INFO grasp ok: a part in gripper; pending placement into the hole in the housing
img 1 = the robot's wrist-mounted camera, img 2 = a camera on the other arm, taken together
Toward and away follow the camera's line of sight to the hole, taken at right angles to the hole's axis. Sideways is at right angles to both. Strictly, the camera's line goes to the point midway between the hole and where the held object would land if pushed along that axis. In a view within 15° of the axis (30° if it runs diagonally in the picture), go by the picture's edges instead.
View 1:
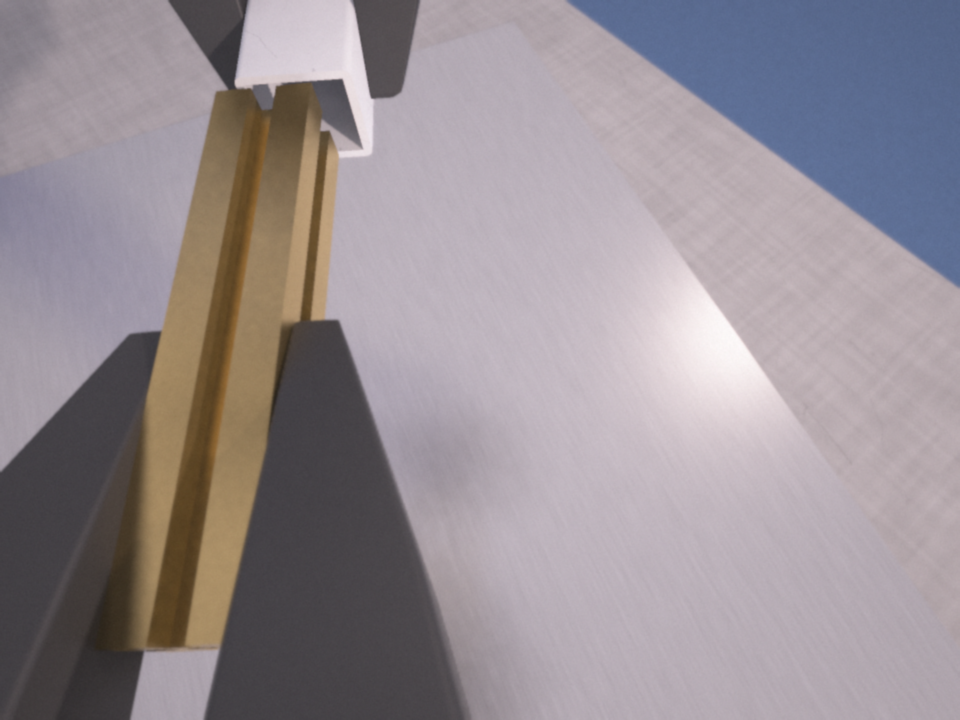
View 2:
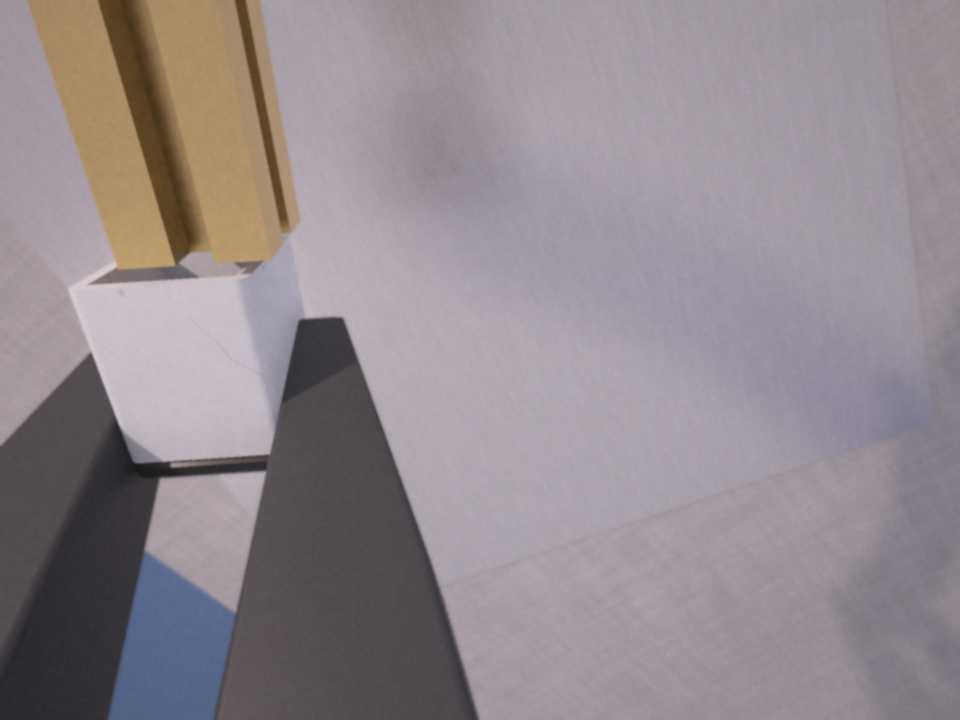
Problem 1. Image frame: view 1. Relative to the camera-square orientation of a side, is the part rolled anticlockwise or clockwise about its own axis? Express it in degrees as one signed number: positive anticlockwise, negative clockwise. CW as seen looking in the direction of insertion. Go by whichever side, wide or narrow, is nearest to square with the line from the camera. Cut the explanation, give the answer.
+27

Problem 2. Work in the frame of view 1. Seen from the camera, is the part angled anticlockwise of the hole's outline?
Yes

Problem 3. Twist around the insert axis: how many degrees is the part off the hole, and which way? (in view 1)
2°, counterclockwise

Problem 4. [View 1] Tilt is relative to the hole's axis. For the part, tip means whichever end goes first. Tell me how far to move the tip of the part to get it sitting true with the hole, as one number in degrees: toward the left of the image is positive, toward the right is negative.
2°

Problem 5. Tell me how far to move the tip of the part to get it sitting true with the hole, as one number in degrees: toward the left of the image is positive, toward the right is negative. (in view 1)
2°

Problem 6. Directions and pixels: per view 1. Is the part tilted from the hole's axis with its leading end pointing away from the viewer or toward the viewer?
away

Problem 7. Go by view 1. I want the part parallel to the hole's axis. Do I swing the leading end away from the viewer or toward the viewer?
toward

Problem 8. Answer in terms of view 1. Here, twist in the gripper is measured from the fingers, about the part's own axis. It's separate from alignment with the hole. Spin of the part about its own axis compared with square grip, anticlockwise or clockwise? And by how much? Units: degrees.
2° anticlockwise
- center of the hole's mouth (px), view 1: [308, 119]
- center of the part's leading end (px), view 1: [281, 125]
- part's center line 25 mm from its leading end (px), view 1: [263, 247]
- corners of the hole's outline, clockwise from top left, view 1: [245, 85], [342, 78], [363, 149], [278, 155]
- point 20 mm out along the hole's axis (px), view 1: [300, 215]
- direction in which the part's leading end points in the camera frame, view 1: [-0.04, -0.89, 0.45]
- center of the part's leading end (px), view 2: [218, 242]
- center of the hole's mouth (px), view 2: [190, 258]
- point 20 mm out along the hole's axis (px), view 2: [137, 63]
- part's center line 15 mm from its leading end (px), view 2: [181, 95]
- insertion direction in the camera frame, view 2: [0.06, 0.90, 0.44]
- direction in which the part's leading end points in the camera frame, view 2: [0.04, 0.88, 0.47]
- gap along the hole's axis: 2 mm
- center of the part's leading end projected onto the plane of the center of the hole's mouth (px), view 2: [223, 259]
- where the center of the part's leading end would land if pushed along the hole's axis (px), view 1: [282, 116]

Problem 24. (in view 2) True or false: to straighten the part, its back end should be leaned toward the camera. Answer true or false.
false

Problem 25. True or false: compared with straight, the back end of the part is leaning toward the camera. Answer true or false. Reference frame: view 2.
true
